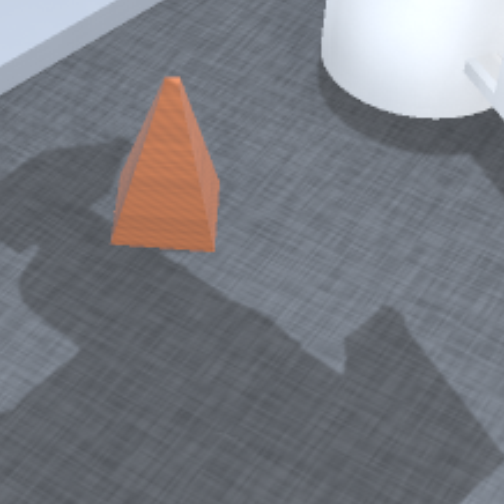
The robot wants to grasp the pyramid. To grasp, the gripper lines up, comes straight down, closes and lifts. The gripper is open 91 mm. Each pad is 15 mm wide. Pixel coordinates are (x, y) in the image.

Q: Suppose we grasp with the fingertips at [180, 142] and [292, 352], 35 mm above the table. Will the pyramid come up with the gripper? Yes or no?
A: No
